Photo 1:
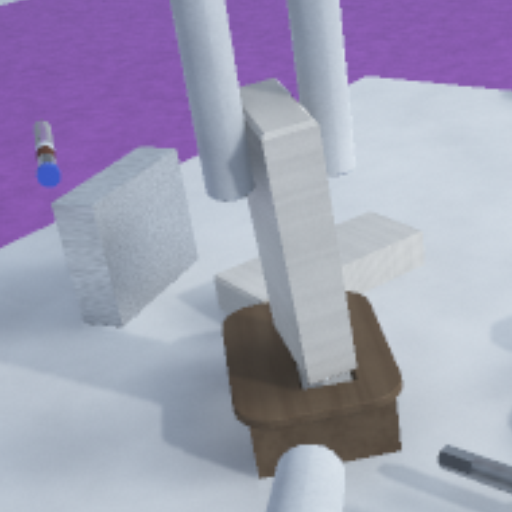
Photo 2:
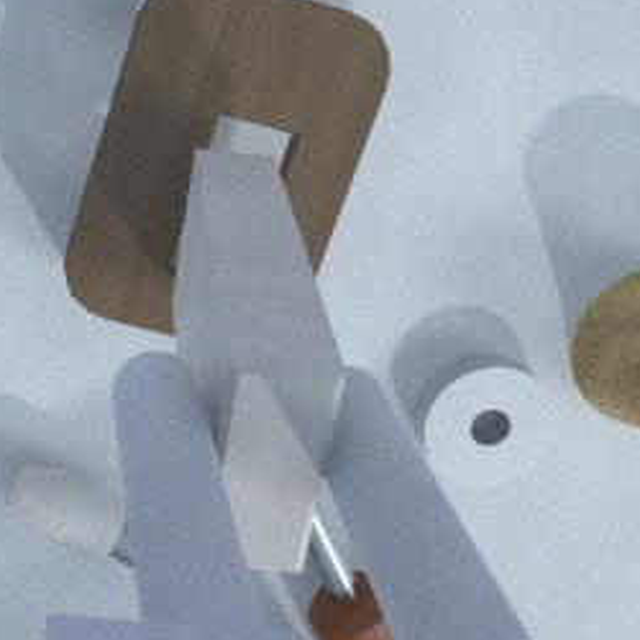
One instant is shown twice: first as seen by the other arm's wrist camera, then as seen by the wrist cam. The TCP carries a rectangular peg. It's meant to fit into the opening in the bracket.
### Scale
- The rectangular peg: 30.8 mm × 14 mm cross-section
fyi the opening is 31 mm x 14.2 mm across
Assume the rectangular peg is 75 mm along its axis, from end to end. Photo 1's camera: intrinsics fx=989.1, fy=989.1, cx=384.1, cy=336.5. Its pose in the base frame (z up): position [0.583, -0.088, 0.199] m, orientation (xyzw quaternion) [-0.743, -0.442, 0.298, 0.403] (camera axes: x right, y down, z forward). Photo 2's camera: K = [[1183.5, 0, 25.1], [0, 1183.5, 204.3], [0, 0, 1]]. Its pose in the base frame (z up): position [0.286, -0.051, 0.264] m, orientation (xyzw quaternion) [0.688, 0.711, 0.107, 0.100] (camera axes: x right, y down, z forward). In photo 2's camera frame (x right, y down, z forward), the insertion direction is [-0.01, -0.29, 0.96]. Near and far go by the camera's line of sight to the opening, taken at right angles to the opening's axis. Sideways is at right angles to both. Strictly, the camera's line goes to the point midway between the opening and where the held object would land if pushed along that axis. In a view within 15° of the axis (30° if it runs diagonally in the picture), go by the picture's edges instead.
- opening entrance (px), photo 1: (320, 355)
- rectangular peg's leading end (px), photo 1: (315, 349)
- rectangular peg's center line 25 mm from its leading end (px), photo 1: (301, 276)
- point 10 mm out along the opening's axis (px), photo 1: (315, 325)
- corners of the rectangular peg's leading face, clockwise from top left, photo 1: (280, 329), (316, 317), (352, 370), (312, 384)
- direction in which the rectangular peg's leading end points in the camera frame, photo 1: [0.10, 0.79, 0.61]
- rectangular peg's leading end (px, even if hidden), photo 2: (221, 228)
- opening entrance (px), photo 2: (231, 204)
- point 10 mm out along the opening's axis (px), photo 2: (241, 220)
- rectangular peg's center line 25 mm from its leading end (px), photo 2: (233, 291)
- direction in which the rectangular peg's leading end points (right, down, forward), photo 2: [0.07, -0.39, 0.92]
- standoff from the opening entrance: 4.6 mm
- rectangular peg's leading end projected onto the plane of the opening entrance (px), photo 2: (217, 221)
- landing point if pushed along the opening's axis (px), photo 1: (316, 362)
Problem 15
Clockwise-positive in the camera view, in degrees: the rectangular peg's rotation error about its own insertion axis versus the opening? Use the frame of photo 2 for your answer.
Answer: -11°
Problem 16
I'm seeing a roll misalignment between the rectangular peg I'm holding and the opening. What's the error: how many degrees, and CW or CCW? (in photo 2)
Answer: 11° CCW
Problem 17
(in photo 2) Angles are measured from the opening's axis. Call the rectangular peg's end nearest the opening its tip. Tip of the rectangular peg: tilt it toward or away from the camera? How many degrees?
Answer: Away, 3°
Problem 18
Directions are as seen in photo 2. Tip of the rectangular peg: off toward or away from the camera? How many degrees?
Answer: Toward, 3°
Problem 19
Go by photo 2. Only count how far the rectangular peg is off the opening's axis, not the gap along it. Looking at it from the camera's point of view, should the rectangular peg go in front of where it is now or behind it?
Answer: front
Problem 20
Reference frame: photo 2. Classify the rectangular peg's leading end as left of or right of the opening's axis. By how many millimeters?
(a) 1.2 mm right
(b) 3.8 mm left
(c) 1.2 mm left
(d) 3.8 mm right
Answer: b
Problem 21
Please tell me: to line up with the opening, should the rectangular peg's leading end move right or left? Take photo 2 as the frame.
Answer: right
